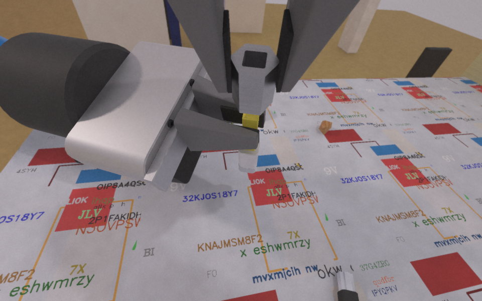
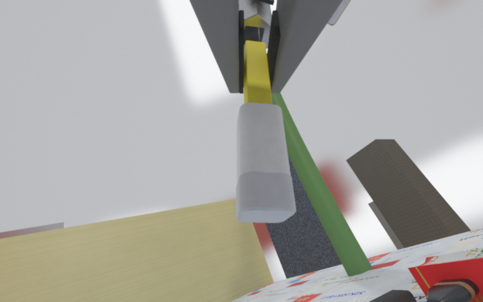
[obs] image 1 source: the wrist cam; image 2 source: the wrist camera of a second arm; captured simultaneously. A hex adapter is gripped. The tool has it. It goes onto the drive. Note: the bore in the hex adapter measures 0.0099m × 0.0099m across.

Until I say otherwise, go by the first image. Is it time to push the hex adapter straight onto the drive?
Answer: Yes. It's lined up and straight, so guide it straight on.
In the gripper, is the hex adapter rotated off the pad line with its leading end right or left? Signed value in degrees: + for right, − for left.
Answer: 0
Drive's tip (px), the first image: [251, 111]
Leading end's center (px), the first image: [252, 100]
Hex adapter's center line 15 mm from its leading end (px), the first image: [253, 79]
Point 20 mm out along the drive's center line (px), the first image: [253, 87]
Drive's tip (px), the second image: [253, 48]
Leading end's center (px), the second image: [253, 36]
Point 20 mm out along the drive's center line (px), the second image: [252, 25]
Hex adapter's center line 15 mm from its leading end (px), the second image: [252, 20]
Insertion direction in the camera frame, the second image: [0.01, 0.86, -0.51]
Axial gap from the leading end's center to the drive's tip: 10.1 mm
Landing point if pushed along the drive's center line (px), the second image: [253, 48]
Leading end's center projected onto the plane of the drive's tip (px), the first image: [251, 111]
